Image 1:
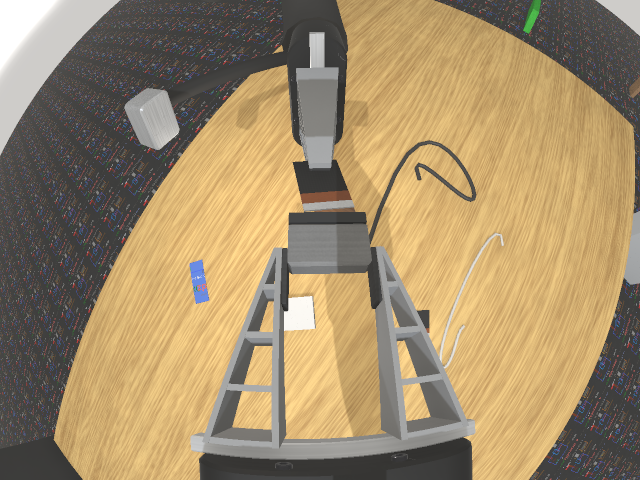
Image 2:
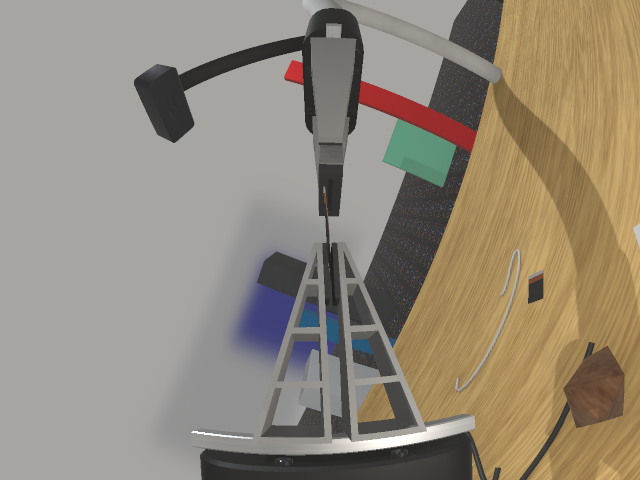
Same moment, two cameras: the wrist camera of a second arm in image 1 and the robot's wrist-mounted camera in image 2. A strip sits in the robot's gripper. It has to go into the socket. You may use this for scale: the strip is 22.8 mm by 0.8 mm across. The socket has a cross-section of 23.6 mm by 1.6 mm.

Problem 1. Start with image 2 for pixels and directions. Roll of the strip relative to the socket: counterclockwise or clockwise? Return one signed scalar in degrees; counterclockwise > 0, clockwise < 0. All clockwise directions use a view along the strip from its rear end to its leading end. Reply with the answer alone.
5

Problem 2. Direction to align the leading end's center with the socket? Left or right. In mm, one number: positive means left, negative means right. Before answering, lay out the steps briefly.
Leading end at (326, 205), socket at (329, 196)
Gap along the axis ≈ 4.2 mm
Pushed straight in, it lands at (326, 198)
Its miss has a component of 3.2 px left
Scale that way ≈ 2.17 px/mm
Offset = 3.2 / 2.17 = 1.5 mm
Answer: -1.5

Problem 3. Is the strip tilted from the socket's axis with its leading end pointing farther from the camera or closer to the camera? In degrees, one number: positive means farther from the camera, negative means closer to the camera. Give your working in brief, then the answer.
If it were straight, the strip would be seen about 54° from end-on
It's seen about 44° from end-on
Its rear end leans 54 - 44 = 10° closer to the camera, so its leading end points farther from the camera
Answer: 10

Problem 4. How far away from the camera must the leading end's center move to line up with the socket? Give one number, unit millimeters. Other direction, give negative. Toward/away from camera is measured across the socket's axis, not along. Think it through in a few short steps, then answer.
Image 2: leading end at (326, 205), socket at (329, 196)
Image 1: leading end at (329, 208), socket at (326, 218)
Let g be the gap along the axis, d the offset away from image 2's camera, and s the offset to the right in image 2
s ≈ -1.5 mm
In image 2 it looks 4.2 mm out along the axis: 0.79 g + 0.61 d = 4.2
In image 1 it looks 1.5 mm across the axis (right is positive): 1.0 d - 0.09 s = 1.5
Solving: g = 4.3 mm, d = 1.4 mm
Answer: -1.4

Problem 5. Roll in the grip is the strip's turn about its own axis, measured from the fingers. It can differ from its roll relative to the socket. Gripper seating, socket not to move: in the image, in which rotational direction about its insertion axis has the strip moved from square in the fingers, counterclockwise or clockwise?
Counterclockwise

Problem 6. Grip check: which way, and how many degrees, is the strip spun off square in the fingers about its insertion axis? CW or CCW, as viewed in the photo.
CCW 7°

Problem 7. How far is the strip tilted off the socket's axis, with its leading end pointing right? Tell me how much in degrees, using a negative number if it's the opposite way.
-4

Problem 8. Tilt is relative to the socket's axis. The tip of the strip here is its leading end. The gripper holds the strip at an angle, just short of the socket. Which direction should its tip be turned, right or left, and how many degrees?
Right, 4 degrees
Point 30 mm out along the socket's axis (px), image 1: (324, 168)
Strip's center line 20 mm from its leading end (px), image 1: (320, 177)
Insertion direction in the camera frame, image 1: [0.04, 0.88, -0.48]
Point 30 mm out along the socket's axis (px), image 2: (327, 255)
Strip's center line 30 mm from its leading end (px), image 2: (329, 259)
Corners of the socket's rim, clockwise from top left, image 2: (328, 179), (332, 179), (330, 211), (327, 211)
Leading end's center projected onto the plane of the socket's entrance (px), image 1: (330, 216)

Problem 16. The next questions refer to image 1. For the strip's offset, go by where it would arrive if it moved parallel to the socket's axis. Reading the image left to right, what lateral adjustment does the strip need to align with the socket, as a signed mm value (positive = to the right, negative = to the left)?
-1.5 mm
